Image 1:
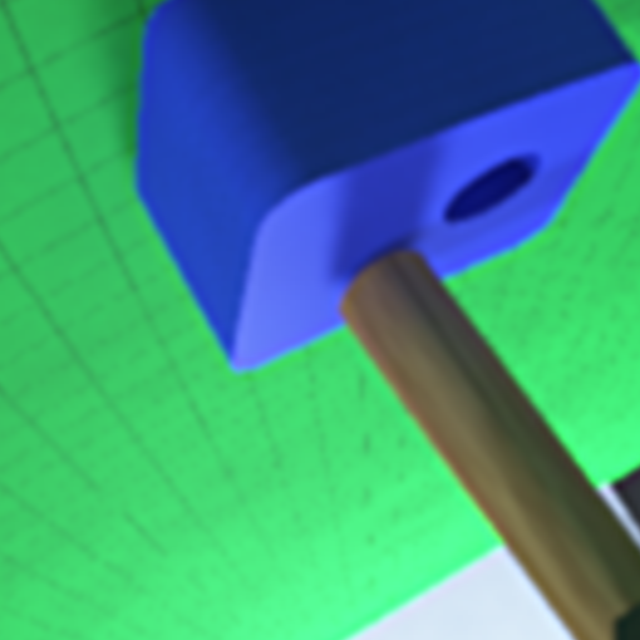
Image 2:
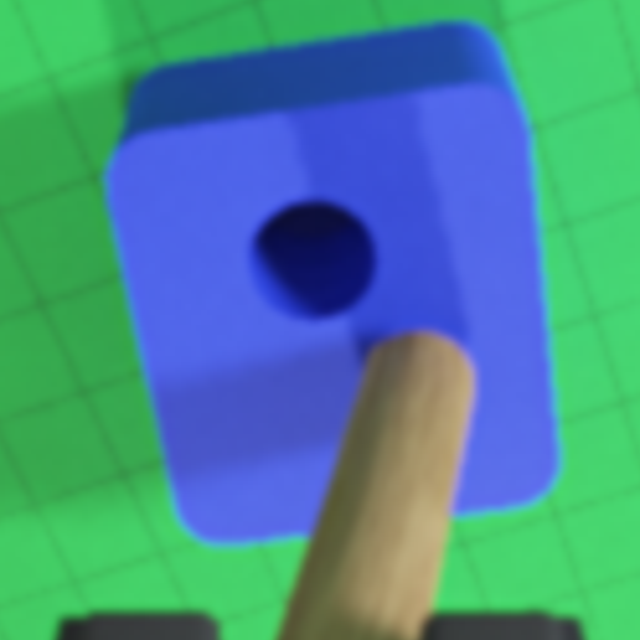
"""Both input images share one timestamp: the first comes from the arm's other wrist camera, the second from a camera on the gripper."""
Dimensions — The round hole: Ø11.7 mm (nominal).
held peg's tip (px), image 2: (418, 382)
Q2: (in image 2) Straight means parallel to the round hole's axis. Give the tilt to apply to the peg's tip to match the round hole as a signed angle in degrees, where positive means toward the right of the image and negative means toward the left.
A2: -10.0°
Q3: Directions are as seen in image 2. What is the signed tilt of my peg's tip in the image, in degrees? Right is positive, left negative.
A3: 10.0°
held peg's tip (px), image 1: (382, 286)
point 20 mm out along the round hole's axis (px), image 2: (313, 352)
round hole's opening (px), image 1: (492, 188)
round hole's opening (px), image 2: (312, 261)
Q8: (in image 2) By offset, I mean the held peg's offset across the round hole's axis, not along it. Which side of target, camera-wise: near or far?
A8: Far.
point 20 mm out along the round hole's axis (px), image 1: (598, 352)
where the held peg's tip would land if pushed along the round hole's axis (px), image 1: (372, 270)
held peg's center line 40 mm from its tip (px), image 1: (614, 602)
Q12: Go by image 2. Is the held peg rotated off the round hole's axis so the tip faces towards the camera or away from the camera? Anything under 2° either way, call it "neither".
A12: neither
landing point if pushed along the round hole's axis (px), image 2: (417, 373)
